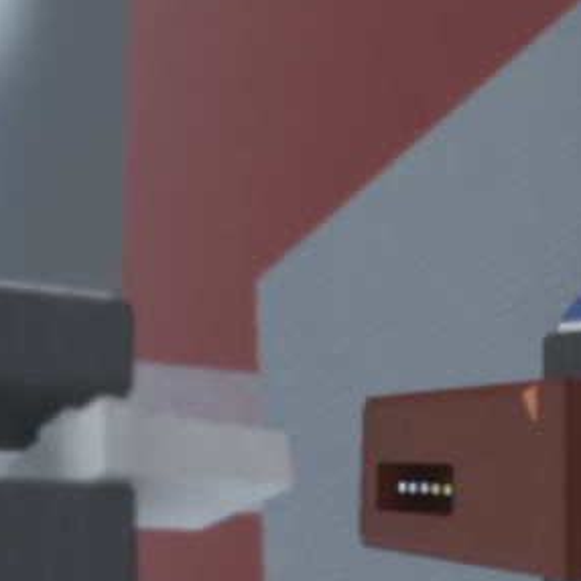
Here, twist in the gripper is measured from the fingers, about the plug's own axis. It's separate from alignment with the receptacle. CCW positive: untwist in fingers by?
+3°

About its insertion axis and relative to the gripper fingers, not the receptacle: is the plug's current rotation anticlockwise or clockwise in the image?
clockwise

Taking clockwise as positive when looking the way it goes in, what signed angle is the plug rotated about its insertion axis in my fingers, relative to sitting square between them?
3°

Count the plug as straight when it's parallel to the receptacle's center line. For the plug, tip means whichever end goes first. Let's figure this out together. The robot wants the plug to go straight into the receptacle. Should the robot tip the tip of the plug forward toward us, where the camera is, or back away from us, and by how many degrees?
Forward toward us, 13 degrees.

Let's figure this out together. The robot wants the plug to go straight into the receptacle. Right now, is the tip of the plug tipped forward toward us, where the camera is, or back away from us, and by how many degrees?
Back away from us, 13 degrees.

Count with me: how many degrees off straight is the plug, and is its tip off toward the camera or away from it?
13 degrees, away from the camera.

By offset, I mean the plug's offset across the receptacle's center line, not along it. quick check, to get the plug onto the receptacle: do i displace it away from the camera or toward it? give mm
away from the camera, 6 mm

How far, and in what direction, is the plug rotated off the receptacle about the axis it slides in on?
19 degrees counterclockwise

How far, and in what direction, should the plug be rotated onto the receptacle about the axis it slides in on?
19 degrees clockwise

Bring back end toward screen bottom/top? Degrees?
Toward screen bottom, 3°
